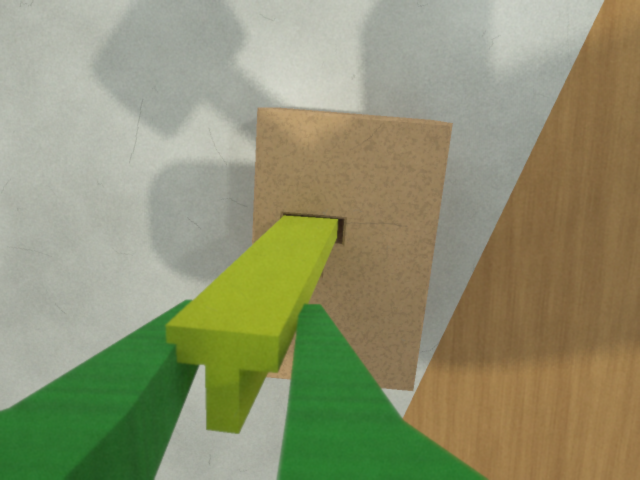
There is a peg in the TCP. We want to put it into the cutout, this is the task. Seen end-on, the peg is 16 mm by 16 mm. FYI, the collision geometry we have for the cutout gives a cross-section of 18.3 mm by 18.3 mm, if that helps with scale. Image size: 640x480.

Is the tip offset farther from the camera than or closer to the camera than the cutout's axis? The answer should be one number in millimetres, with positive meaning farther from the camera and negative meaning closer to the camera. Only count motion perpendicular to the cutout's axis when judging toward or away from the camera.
-0.9
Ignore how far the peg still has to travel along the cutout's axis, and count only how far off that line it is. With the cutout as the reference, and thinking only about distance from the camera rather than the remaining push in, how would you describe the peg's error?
Closer to the camera than the target
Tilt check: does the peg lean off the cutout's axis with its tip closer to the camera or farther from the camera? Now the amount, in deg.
farther, 0.1°
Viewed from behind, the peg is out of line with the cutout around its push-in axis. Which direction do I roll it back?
Clockwise
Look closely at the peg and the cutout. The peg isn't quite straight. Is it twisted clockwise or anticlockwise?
anticlockwise
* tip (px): (309, 243)
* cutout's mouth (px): (311, 246)
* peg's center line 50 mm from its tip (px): (269, 307)
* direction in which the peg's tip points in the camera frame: [0.14, -0.24, 0.96]
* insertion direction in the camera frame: [0.05, -0.27, 0.96]
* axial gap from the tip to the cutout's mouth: 1.0 mm
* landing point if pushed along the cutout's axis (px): (309, 242)
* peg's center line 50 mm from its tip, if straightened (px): (291, 313)
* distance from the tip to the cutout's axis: 1.1 mm
